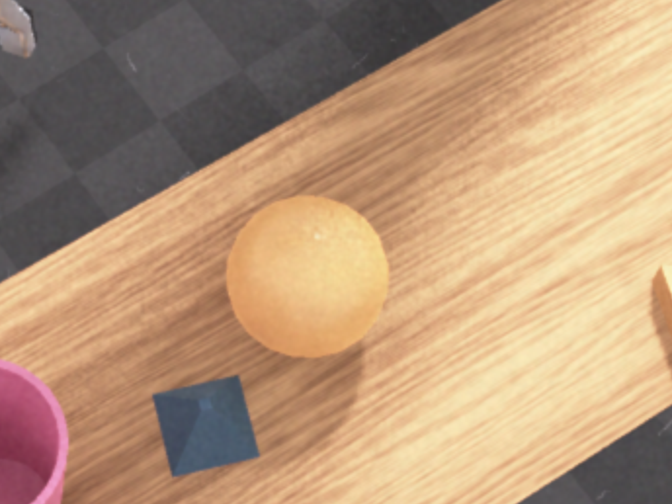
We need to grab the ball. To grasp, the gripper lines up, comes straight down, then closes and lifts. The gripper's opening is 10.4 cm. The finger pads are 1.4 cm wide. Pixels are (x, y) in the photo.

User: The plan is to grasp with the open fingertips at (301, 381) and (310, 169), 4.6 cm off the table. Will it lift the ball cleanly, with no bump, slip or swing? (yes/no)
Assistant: yes
